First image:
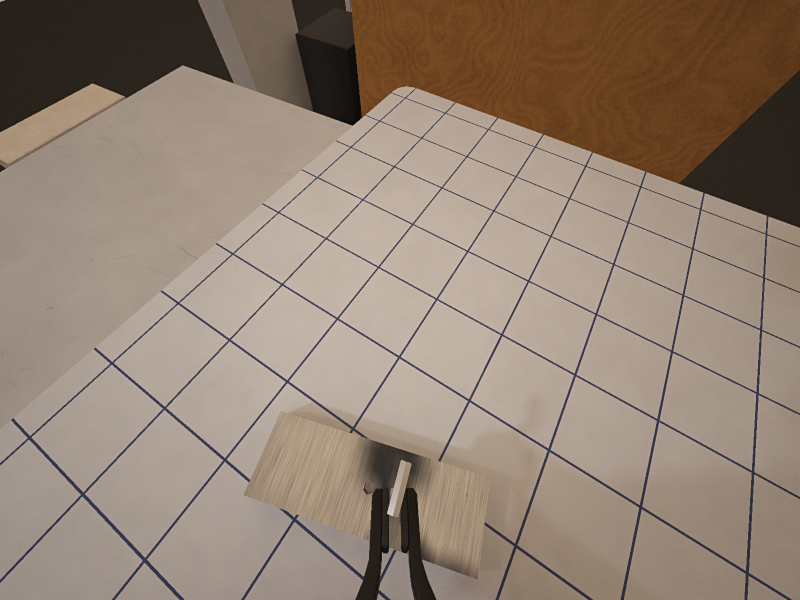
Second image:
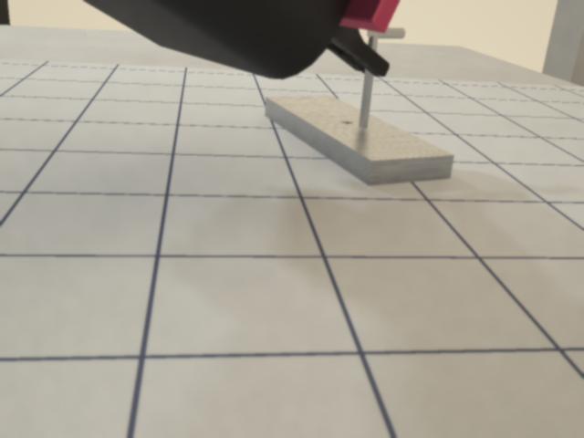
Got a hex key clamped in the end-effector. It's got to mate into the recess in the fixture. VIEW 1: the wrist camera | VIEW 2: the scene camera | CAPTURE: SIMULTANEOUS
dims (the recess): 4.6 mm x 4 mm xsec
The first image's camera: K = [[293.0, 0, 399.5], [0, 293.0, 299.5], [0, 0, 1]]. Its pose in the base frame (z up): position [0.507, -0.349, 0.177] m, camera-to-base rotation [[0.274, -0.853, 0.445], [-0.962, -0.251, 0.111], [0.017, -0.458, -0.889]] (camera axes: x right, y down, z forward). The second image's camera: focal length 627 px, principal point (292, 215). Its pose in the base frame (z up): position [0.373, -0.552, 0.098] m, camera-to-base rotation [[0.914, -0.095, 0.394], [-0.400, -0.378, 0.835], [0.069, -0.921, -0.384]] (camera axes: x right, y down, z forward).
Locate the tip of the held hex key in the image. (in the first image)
(394, 492)

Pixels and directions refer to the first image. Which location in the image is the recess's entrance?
(369, 487)

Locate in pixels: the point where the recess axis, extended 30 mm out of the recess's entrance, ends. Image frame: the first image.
(361, 498)

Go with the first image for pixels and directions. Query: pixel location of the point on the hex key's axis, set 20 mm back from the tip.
(394, 499)

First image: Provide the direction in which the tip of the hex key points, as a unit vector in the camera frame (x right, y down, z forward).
[-0.02, 0.46, 0.89]

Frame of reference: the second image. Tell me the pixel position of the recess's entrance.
(346, 122)

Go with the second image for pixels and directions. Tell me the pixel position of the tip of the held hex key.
(363, 127)

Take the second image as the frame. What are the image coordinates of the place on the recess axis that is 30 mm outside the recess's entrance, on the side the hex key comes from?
(355, 42)

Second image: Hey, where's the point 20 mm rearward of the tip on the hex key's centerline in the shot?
(369, 73)

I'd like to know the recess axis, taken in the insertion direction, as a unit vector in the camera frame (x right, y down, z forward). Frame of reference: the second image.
[-0.07, 0.92, 0.38]

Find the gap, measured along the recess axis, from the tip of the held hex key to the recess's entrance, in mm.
1 mm

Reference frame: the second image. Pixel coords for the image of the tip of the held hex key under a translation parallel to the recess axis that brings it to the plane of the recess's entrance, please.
(362, 128)

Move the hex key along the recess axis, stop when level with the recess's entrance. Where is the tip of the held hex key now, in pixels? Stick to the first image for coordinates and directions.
(394, 492)

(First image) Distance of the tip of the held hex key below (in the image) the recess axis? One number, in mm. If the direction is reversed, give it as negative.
1

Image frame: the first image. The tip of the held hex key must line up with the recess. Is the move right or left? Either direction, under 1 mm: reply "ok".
left

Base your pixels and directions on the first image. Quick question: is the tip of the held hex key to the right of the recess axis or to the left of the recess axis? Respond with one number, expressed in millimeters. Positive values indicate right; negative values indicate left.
10
